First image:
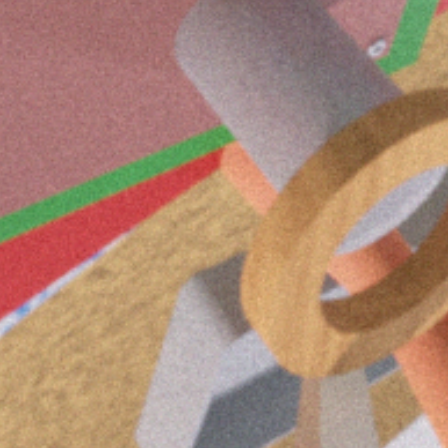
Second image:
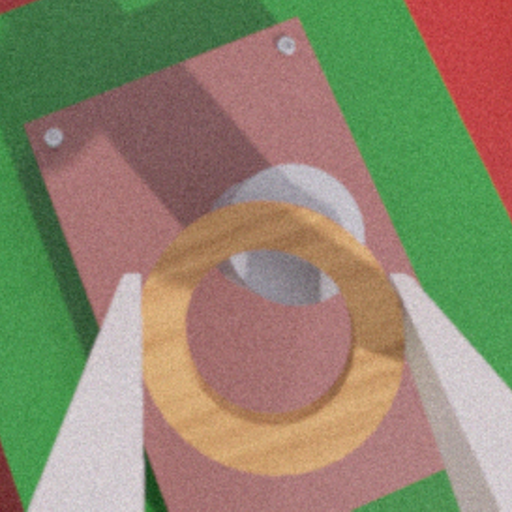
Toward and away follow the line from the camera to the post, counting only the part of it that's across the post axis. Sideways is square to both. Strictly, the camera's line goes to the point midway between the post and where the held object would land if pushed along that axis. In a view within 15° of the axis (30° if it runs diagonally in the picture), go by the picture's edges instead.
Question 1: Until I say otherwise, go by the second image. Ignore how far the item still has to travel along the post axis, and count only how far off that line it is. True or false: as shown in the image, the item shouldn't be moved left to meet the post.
True
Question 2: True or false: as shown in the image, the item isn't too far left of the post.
False
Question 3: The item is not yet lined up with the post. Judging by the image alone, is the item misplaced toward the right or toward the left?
Toward the left
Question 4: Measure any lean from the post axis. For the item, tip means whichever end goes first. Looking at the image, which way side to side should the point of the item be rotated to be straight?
Left
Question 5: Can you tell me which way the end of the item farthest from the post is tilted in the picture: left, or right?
Left
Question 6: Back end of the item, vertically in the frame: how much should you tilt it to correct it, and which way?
6°, up
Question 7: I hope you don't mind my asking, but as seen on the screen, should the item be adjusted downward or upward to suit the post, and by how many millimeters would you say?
Upward, 15 mm
